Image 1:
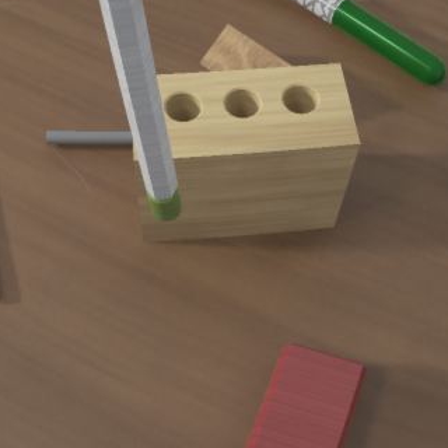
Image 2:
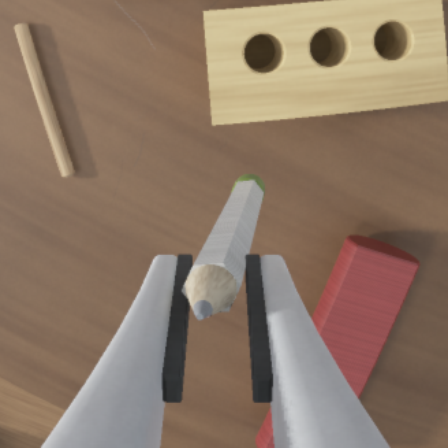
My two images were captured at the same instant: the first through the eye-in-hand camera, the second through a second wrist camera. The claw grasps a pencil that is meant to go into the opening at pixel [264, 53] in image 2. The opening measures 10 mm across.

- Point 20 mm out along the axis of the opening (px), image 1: (182, 60)
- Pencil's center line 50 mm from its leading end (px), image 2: (235, 226)
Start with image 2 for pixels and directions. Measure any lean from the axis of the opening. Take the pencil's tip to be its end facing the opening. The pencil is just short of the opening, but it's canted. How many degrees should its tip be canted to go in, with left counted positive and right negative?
+5°
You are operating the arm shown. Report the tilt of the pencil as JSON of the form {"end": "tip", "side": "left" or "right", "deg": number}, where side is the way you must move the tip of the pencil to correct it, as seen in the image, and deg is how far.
{"end": "tip", "side": "left", "deg": 5}
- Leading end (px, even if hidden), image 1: (167, 210)
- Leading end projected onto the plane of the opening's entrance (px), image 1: (167, 213)
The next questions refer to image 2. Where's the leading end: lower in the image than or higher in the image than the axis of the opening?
Lower
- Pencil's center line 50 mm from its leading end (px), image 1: (138, 81)
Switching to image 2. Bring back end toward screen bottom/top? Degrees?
Toward screen bottom, 3°
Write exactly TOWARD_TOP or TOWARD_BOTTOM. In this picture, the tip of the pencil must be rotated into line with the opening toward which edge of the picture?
TOWARD_TOP
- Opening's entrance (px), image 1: (183, 106)
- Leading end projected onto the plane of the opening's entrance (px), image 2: (249, 187)
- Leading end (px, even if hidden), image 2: (249, 188)
